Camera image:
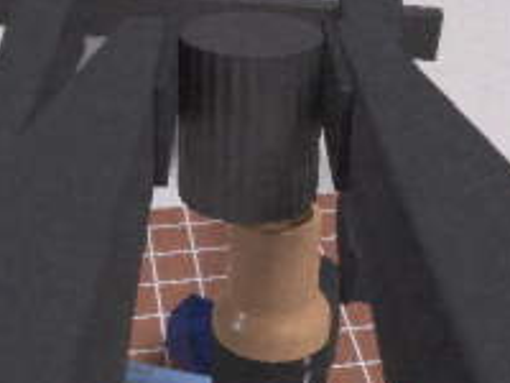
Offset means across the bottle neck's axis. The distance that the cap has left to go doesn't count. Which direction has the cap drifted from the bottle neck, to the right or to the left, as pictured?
It has drifted to the left.
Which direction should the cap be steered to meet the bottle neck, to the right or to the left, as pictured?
It should be steered to the right.
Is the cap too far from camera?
No
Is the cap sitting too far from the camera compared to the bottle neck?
No
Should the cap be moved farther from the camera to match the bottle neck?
Yes
